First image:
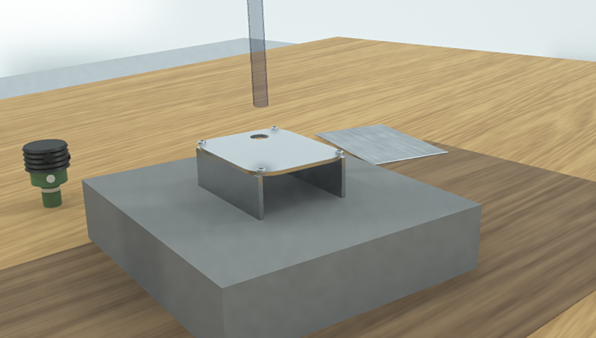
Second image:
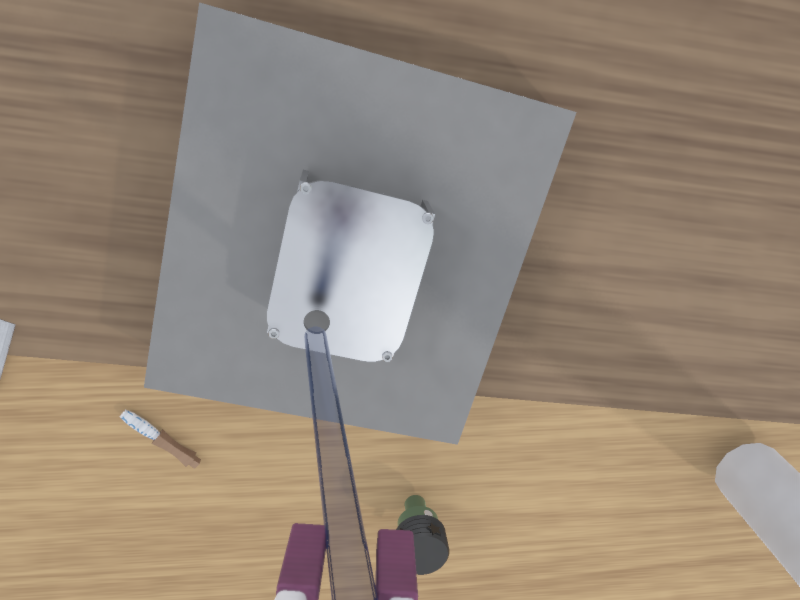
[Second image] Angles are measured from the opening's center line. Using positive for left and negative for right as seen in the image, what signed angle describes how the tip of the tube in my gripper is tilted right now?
5.0°
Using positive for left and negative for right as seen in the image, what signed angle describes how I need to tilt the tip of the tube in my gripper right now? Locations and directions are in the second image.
-5.0°
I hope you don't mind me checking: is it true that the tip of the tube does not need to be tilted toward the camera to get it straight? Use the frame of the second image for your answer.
No
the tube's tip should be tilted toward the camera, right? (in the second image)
yes
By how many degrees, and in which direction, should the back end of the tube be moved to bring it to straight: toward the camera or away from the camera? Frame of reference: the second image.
3.9°, away from the camera
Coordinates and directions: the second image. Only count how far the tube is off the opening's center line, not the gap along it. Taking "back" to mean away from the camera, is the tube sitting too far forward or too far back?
too far forward
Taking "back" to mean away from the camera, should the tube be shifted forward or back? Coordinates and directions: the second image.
back
